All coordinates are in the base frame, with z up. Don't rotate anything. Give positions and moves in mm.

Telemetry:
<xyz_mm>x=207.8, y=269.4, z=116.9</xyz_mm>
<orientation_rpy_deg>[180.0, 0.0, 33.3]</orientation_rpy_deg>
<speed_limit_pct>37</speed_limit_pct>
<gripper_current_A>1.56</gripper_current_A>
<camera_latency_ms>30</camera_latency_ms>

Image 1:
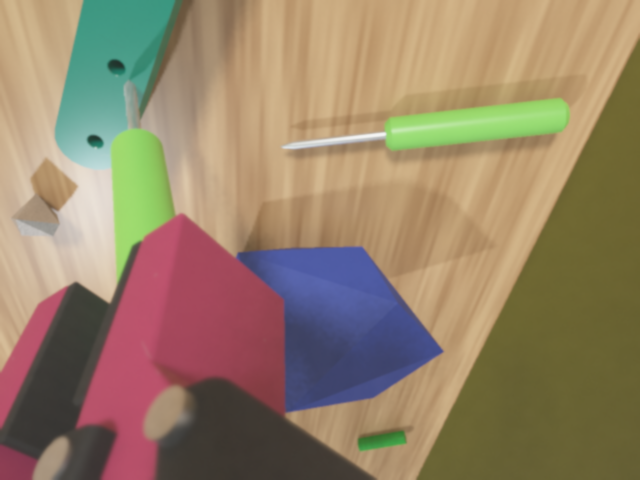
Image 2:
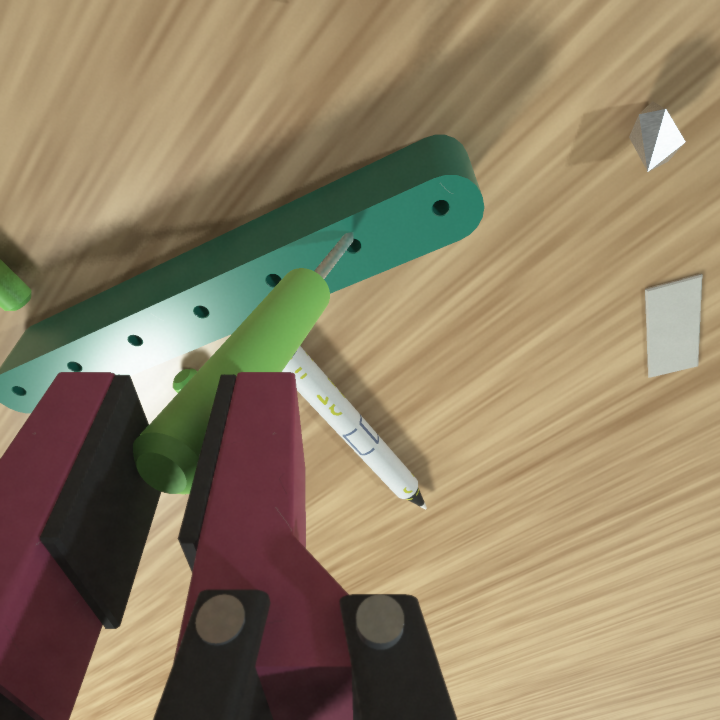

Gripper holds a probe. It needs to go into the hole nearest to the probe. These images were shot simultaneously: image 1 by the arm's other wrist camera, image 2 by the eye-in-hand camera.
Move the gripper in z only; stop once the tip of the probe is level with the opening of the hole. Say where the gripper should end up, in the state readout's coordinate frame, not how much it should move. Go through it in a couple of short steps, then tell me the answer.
Now at x=207.8, y=269.4, z=116.9
Move by x=0.0, y=0.0, z=-0.2
x: 207.8 + 0.0 = 207.8
y: 269.4 + 0.0 = 269.4
z: 116.9 - 0.2 = 116.7
Answer: x=207.8, y=269.4, z=116.7
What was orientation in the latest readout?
[180.0, 0.0, 33.3]
